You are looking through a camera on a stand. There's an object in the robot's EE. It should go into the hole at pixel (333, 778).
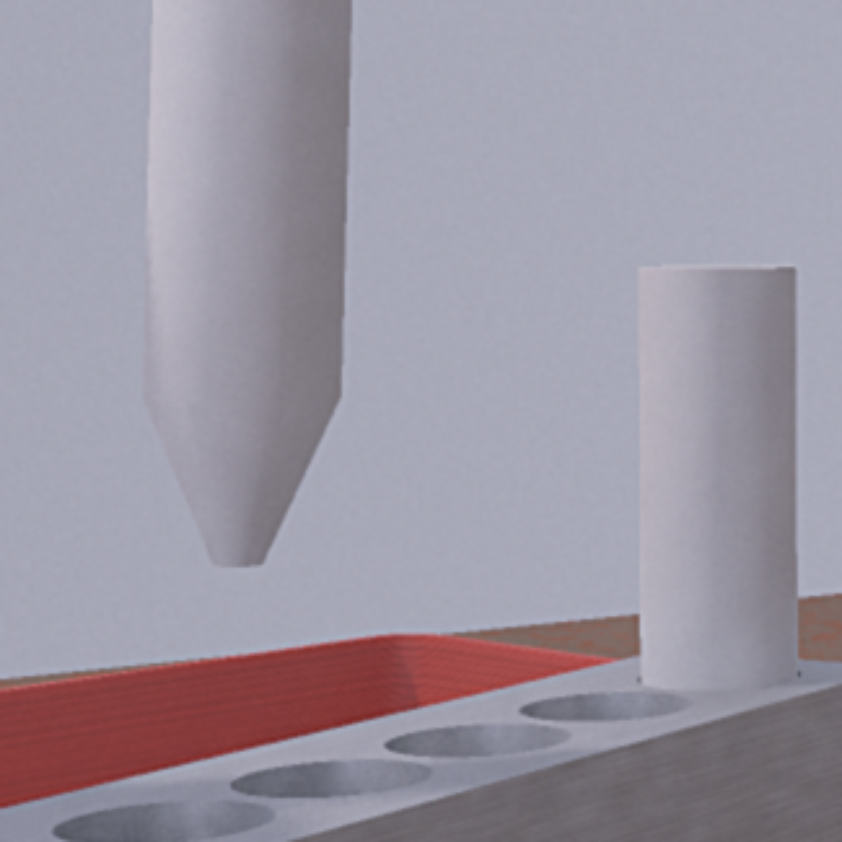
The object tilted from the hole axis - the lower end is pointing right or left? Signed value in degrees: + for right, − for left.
-2
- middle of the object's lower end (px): [238, 564]
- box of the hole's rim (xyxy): [230, 759, 434, 798]
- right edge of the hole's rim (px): [434, 771]
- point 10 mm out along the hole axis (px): [333, 701]
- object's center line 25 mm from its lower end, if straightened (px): [237, 370]
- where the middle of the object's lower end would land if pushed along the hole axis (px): [239, 782]
